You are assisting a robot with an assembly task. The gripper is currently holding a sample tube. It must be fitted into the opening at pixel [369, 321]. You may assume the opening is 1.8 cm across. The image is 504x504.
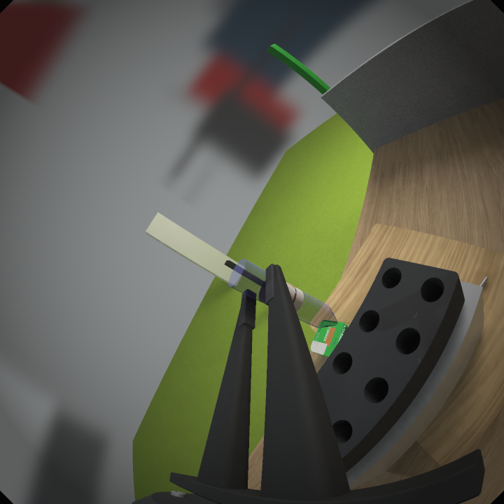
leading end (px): (335, 322)
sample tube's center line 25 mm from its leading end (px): (312, 311)
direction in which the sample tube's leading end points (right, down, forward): [0.82, 0.48, 0.31]
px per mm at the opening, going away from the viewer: 1.0
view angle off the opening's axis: 34.6°
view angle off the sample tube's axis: 43.4°
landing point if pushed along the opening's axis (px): (351, 331)
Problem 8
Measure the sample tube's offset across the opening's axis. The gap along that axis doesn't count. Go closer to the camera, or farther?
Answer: Closer.
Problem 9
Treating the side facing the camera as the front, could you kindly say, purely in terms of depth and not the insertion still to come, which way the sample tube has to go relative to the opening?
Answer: Toward the front
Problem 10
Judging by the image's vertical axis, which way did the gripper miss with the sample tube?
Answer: Down
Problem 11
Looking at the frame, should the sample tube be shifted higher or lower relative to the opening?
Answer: Higher
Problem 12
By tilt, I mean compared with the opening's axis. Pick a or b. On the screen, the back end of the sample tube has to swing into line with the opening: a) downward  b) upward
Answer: b
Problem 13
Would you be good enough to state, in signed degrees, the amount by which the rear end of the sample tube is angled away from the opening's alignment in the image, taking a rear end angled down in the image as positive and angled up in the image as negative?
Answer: +2.7°
